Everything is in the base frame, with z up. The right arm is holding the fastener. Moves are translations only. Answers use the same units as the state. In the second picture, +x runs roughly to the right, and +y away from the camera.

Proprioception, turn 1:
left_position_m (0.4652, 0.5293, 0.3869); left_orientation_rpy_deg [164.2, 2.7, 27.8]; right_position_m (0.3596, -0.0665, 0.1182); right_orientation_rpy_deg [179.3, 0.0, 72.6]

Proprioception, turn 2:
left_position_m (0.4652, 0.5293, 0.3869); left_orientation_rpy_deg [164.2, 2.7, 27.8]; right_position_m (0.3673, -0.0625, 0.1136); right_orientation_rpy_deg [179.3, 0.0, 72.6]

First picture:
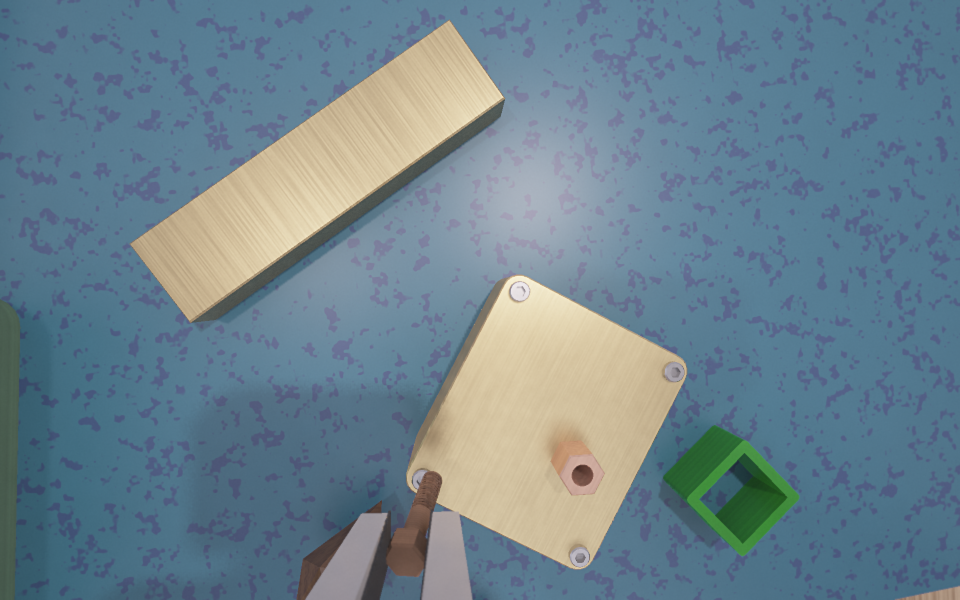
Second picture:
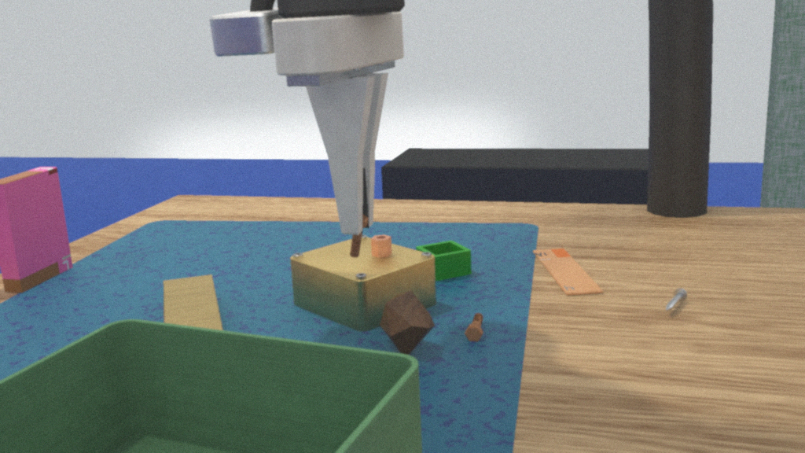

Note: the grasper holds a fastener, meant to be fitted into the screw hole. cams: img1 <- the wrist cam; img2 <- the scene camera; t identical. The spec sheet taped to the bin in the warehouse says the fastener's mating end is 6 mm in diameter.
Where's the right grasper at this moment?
(0.3673, -0.0625, 0.1136)
